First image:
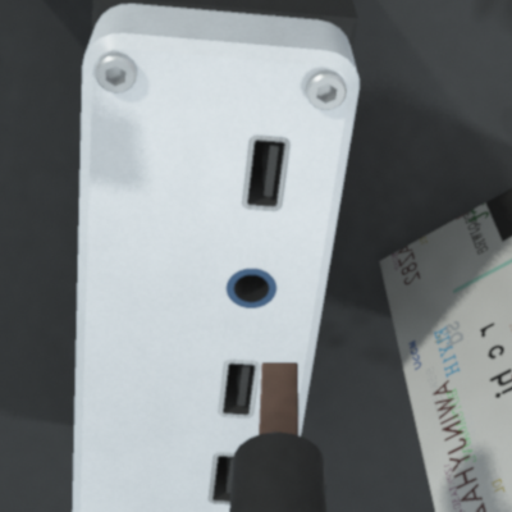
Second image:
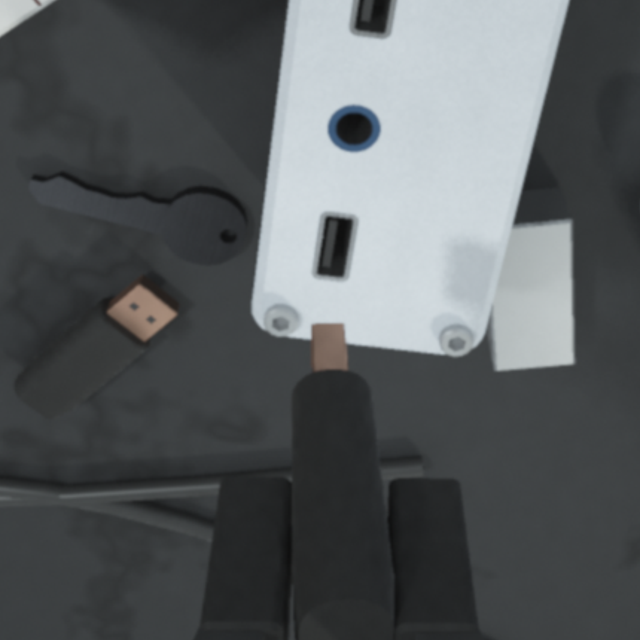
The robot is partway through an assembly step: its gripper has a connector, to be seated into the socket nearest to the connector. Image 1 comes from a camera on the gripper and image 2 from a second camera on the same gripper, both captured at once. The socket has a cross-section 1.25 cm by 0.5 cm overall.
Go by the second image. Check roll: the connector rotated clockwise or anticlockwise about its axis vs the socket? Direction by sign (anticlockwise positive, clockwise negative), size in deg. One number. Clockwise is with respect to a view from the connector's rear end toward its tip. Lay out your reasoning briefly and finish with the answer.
Across its tip, its midline runs from (311, 358) to (344, 357)
Matched to the socket, that would run from (311, 356) to (343, 359)
So it's rolled about 8° anticlockwise
Answer: 8
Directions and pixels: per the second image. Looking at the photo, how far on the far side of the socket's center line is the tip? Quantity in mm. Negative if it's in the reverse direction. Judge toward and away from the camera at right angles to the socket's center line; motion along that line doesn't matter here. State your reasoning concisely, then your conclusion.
The second image: tip at (327, 357), socket at (334, 247)
The first image: tip at (280, 396), socket at (265, 173)
Let g be the gap along the axis, d the offset away from the second image's camera, and s the offset to the right in the second image
s ≈ -0.7 mm
In the second image it looks 15.1 mm out along the axis: 0.55 g + 0.83 d = 15.1
In the first image it looks 27.7 mm out along the axis: 0.54 g - 0.84 d - 0.03 s = 27.7
Solving: g = 39.2 mm, d = -7.8 mm
Answer: -7.8
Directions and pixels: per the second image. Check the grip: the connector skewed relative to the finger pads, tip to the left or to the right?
left
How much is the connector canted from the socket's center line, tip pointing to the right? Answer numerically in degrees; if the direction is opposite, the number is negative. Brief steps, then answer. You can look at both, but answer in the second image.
Tip at (327, 357)
30 mm back along its center line: (338, 527)
If it were straight, that would be at (323, 532)
The difference has a component of 14.9 px to the right
At about 8.97 px/mm, that's 14.9 / 8.97 = 1.7 mm
Its rear end leans asin(1.7 / 30) = 3° that way, so its tip points to the left
Answer: -3
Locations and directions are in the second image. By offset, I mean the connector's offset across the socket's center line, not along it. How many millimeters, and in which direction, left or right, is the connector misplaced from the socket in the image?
0.7 mm, left
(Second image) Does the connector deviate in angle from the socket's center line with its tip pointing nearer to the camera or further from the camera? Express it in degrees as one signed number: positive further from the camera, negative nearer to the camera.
1
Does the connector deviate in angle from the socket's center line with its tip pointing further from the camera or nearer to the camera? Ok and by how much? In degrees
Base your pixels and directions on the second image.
further, 1°
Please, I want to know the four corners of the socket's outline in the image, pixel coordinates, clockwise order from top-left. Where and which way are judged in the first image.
(254, 139), (285, 141), (276, 207), (246, 204)
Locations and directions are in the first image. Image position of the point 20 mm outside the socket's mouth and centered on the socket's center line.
(269, 251)
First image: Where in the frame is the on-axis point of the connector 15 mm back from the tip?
(278, 503)
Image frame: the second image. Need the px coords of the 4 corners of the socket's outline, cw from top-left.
(325, 215), (354, 218), (344, 278), (316, 274)
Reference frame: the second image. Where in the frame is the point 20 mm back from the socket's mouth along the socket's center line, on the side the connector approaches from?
(333, 317)
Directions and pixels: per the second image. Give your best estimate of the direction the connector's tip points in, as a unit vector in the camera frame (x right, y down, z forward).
[-0.05, -0.44, 0.90]
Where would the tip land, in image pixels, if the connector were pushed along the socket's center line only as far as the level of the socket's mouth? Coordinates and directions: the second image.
(331, 208)
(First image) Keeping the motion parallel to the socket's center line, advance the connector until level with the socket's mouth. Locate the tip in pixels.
(270, 213)
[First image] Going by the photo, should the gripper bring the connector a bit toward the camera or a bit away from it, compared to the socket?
A bit toward the camera, 7.8 mm.
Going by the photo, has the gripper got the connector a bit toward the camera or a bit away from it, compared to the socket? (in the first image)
A bit away from the camera, 7.8 mm.
